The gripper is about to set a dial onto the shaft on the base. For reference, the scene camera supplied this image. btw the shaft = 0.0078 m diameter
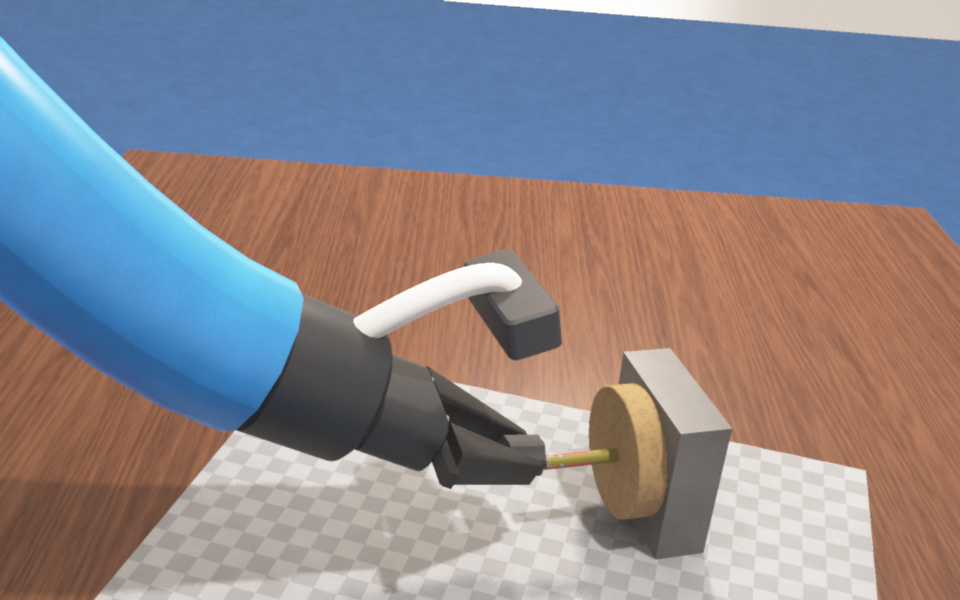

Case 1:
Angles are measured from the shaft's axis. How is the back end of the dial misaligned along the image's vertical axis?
Tilted up
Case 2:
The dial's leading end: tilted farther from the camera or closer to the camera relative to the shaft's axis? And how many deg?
farther, 8 degrees
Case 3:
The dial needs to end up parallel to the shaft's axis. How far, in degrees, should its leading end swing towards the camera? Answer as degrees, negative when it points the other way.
+8
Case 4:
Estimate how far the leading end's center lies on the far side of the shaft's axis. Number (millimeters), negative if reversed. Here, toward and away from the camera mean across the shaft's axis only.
-3.6
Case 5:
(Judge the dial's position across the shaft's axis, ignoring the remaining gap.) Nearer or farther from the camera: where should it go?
farther
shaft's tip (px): (544, 462)
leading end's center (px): (537, 455)
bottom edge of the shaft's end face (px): (545, 470)
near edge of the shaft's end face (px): (546, 462)
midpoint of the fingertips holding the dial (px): (528, 457)
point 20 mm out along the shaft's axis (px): (509, 466)
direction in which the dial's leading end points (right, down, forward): [0.93, 0.03, 0.37]
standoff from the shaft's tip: 4.4 mm
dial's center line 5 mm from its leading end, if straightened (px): (529, 456)
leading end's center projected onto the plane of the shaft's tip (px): (545, 454)
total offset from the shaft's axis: 5.6 mm
